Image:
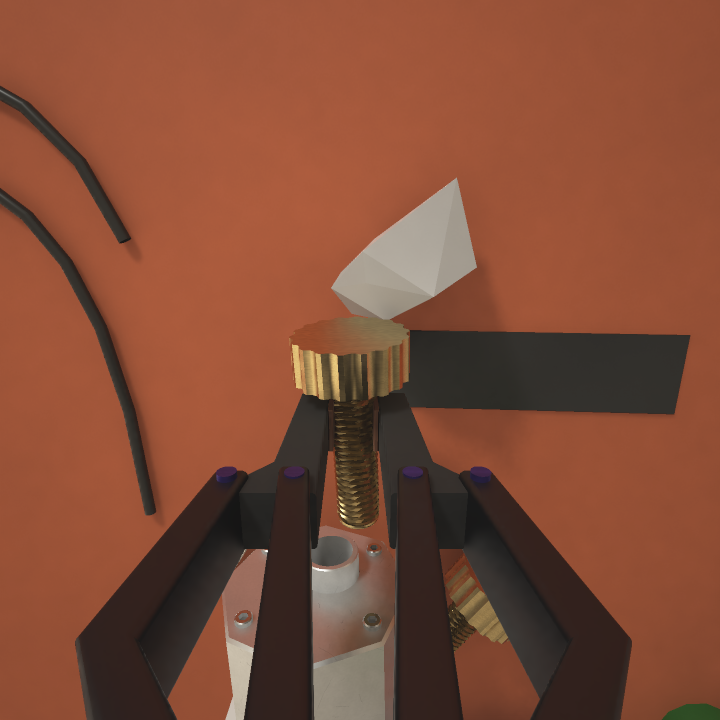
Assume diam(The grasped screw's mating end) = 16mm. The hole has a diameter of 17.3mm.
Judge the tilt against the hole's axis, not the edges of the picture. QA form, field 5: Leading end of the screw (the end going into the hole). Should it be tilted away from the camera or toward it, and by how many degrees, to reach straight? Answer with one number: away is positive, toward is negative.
-6°
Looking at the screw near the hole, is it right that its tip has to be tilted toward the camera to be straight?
Yes
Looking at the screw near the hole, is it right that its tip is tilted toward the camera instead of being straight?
No
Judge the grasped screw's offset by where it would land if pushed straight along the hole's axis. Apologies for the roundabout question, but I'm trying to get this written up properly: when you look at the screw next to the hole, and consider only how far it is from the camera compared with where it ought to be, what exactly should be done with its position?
Move it closer to the camera
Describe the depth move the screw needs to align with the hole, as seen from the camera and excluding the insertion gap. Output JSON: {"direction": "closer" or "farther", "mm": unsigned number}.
{"direction": "closer", "mm": 2.8}
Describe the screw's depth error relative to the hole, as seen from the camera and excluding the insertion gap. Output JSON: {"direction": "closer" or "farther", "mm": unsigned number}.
{"direction": "farther", "mm": 2.8}
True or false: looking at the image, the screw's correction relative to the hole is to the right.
False
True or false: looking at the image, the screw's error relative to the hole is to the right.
True
